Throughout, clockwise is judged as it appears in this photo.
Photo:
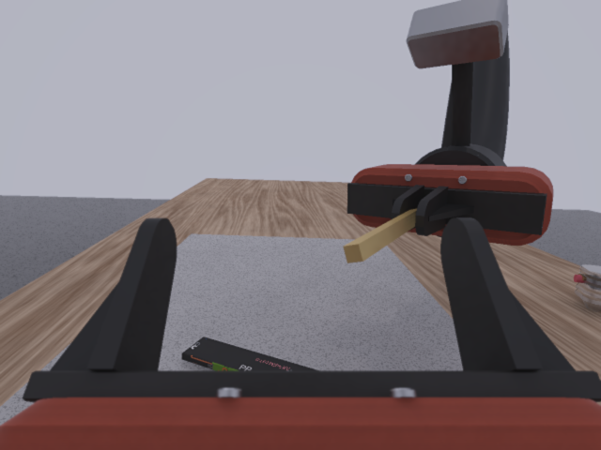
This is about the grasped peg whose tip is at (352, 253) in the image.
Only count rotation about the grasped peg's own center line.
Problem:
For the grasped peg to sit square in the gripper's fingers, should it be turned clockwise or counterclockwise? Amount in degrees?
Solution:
17° clockwise
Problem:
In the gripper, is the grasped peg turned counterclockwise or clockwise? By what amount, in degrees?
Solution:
17° counterclockwise
